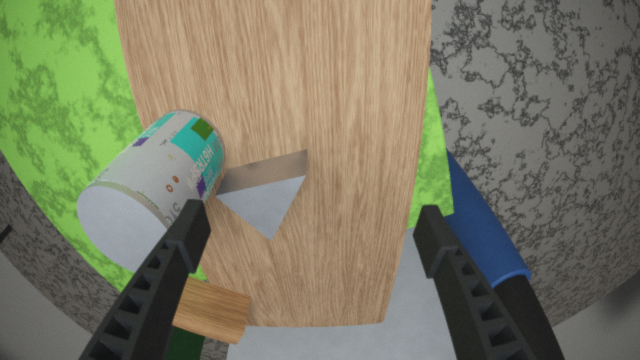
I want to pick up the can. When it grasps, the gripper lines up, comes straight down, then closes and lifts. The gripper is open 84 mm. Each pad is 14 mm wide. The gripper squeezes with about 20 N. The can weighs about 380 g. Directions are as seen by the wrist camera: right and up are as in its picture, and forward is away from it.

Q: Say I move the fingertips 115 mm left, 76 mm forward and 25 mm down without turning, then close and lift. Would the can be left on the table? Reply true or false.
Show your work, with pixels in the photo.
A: Open fingertips: [119, 228] and [211, 238]
Their height above the table: 74 mm
Way in: clear.
The fingers overlap it by 36 mm from their tips.
They meet a corner or a slope.
That's too steep for friction to hold.
Answer: true

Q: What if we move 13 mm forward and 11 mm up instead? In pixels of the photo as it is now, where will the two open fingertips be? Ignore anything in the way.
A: [218, 187] and [407, 191]

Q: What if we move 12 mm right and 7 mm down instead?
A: [235, 233] and [441, 235]

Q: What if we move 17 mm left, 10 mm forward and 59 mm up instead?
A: [187, 84] and [370, 83]

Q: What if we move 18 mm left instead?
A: [169, 214] and [372, 221]

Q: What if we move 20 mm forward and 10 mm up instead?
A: [223, 189] and [403, 193]

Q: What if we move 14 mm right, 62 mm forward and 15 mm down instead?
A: [268, 227] and [403, 229]

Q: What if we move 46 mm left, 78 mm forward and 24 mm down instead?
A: [192, 233] and [309, 239]

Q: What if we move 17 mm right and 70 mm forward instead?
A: [276, 202] and [405, 205]
